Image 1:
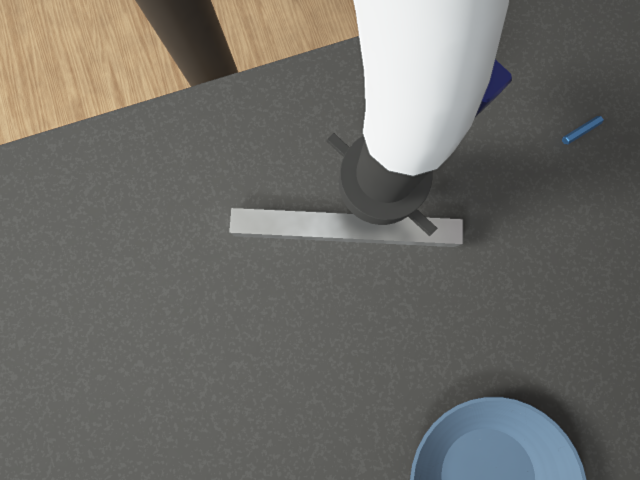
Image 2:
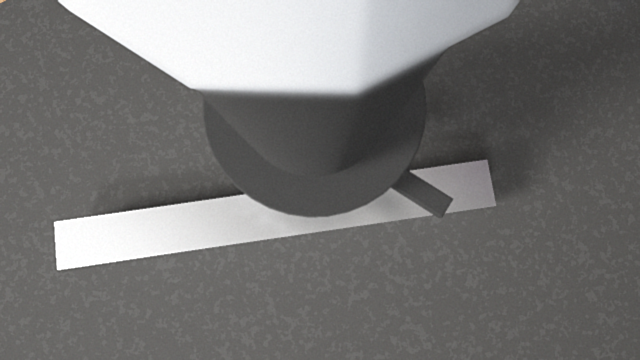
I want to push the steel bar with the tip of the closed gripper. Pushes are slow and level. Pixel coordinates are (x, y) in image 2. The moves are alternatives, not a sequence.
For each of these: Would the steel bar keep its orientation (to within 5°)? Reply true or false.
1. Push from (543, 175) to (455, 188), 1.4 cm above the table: true
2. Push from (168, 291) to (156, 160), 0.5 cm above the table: false
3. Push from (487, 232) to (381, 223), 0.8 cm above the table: true
